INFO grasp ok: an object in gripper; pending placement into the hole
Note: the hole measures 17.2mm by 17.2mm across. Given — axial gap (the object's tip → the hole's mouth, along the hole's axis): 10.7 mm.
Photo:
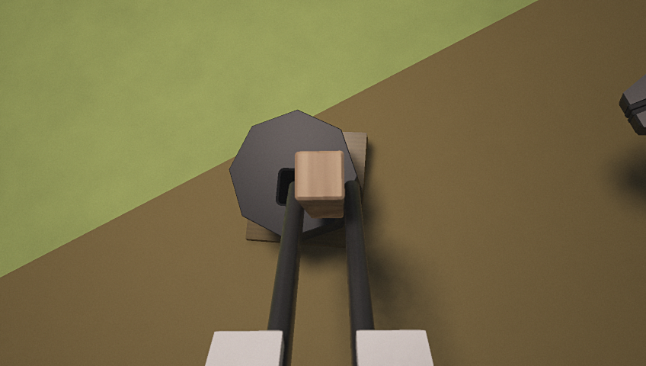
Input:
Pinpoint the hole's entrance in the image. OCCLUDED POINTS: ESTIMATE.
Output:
(295, 187)

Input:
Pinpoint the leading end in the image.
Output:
(326, 201)

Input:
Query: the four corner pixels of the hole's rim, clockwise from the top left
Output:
(280, 169), (314, 171), (311, 205), (277, 203)

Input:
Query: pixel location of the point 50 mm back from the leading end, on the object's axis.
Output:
(321, 184)

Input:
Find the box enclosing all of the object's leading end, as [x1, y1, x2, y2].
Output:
[312, 187, 341, 216]

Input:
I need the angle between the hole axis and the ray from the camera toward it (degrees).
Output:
15°

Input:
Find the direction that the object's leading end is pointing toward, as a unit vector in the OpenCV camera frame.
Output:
[0.04, 0.17, 0.99]

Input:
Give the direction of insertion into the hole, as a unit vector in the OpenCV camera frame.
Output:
[0.14, 0.17, 0.98]

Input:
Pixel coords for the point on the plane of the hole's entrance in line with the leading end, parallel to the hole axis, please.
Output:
(329, 204)

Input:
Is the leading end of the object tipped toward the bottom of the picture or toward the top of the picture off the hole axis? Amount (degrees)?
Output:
0°

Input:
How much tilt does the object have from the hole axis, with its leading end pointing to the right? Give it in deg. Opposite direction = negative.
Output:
-6

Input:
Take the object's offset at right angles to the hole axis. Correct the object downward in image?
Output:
No

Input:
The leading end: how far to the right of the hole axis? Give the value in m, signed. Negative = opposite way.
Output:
0.0171

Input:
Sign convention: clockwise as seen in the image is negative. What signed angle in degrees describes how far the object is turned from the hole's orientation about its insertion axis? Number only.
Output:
5

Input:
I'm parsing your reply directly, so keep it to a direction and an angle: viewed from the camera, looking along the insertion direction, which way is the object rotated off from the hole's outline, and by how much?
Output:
counterclockwise 5°
